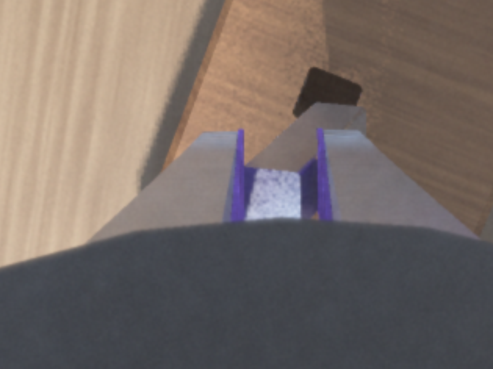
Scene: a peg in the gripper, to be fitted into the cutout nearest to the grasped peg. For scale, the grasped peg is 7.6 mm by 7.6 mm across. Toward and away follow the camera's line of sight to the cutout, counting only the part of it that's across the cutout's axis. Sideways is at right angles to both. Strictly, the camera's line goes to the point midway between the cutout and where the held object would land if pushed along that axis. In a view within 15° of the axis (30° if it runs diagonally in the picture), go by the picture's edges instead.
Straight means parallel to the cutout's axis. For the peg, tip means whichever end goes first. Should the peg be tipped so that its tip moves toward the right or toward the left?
Its tip should move toward the left.
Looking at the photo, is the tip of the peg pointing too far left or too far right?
It's pointing too far right.
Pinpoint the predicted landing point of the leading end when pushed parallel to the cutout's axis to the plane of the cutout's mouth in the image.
(347, 110)
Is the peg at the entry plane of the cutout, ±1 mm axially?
No
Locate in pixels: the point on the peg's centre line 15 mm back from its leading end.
(304, 166)
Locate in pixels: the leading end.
(339, 131)
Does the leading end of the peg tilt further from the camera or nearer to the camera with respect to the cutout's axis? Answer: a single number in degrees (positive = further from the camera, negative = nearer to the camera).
-4.9
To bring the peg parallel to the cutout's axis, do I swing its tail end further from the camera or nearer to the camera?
Nearer
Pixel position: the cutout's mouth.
(327, 101)
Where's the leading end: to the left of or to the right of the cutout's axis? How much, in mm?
3 mm right
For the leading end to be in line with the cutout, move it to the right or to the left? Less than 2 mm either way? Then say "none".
Left
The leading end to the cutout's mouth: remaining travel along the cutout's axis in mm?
10 mm
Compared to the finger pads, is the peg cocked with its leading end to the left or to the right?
Right
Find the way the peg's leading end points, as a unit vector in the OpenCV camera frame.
[0.36, -0.19, 0.91]
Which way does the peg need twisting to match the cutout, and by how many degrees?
Clockwise, 21.3°
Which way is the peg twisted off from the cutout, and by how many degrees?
Counterclockwise, 21.3°
